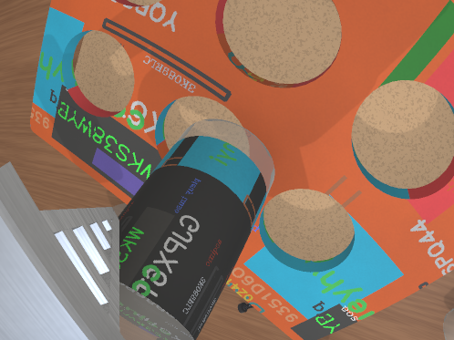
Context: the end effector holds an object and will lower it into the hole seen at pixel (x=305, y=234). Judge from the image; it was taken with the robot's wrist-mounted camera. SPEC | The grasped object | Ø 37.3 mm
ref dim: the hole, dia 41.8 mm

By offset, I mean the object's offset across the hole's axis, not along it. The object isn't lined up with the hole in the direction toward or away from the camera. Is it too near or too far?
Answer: Too near

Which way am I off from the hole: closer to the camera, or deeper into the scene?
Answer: Closer to the camera.

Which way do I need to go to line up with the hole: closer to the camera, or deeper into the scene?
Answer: Deeper into the scene.

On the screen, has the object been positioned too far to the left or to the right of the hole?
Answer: It has been positioned too far to the left.

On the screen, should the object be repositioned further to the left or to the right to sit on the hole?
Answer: It should be repositioned further to the right.

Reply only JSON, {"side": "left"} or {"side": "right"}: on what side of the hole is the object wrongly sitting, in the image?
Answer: {"side": "left"}

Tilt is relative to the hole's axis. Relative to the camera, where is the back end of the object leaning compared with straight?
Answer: Away from the camera
